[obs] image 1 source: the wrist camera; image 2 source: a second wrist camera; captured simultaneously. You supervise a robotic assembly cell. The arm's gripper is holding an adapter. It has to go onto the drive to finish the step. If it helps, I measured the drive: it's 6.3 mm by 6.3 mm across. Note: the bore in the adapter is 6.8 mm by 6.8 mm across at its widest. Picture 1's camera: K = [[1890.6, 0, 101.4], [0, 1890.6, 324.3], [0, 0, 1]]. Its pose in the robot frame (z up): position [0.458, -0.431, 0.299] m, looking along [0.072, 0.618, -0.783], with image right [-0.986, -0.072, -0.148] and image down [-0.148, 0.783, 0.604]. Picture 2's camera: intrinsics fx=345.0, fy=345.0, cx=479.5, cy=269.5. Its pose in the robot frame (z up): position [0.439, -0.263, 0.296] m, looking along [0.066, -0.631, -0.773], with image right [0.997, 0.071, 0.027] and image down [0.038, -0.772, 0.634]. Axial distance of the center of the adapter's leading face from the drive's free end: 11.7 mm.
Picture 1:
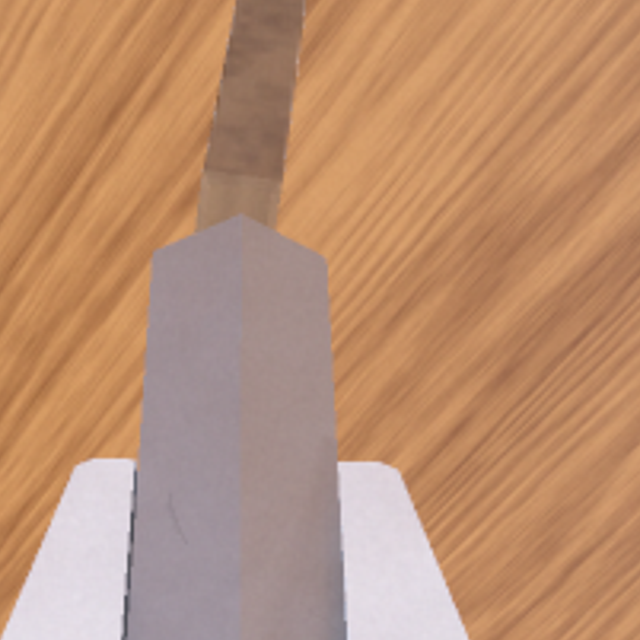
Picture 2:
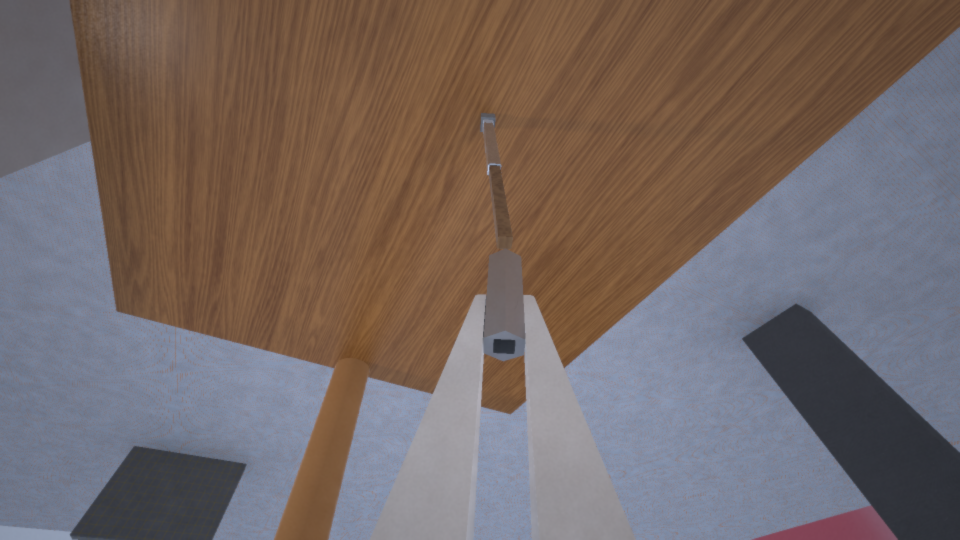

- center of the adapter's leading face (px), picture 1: (237, 292)
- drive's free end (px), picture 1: (237, 213)
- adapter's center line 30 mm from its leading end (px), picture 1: (234, 589)
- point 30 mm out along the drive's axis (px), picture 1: (195, 465)
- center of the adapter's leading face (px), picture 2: (504, 262)
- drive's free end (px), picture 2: (505, 243)
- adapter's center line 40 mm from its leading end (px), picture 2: (504, 340)
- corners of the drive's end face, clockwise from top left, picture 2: (499, 238), (511, 239), (510, 249), (498, 248)
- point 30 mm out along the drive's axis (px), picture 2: (511, 291)
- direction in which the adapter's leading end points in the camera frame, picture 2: [0.06, -0.62, 0.78]
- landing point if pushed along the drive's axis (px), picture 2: (502, 245)
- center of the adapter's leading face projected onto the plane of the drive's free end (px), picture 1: (250, 204)
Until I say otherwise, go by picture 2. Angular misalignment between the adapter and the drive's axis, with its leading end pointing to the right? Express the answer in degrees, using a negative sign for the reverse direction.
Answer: 5
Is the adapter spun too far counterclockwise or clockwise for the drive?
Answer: Counterclockwise
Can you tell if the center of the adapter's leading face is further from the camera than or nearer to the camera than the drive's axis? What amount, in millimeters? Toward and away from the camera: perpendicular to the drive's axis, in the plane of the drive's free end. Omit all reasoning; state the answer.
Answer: further, 1 mm
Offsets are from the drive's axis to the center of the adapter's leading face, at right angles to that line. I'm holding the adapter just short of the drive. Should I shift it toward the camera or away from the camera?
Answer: I should shift it toward the camera.
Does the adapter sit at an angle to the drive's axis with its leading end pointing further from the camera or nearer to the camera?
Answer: further
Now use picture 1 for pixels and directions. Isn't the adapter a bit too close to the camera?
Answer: Yes
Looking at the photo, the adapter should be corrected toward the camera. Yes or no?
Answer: No
